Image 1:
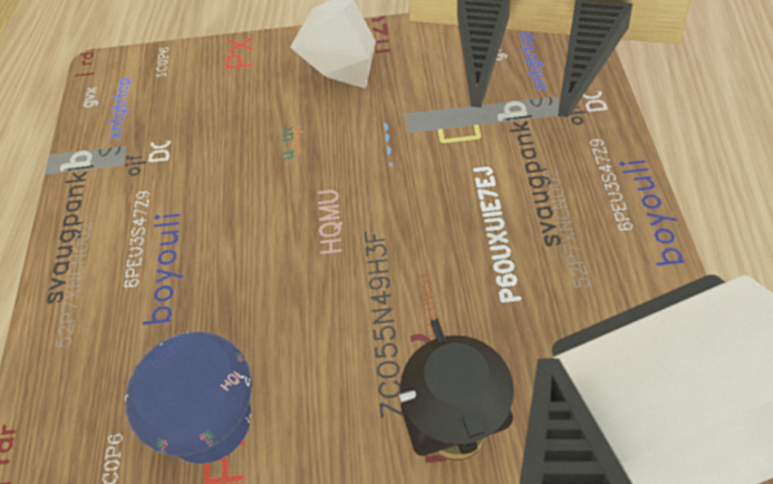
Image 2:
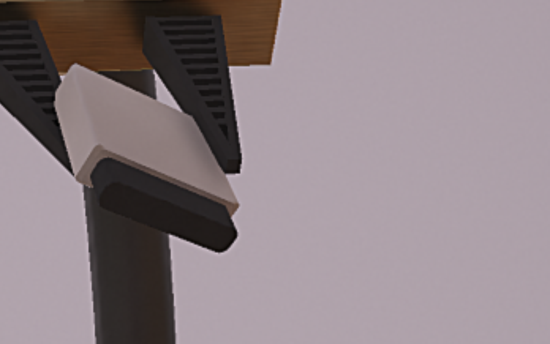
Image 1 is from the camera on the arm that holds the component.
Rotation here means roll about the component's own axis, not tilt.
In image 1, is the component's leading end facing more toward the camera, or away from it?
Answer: away
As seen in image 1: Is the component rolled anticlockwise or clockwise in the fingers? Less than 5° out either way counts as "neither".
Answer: anticlockwise
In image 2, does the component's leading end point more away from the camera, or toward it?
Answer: toward
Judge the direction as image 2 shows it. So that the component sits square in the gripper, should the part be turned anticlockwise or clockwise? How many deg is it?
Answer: 26° anticlockwise
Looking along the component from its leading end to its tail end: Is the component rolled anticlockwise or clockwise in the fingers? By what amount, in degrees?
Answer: 26° clockwise
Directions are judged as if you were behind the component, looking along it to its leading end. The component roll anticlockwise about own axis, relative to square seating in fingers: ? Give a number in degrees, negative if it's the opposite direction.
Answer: 26
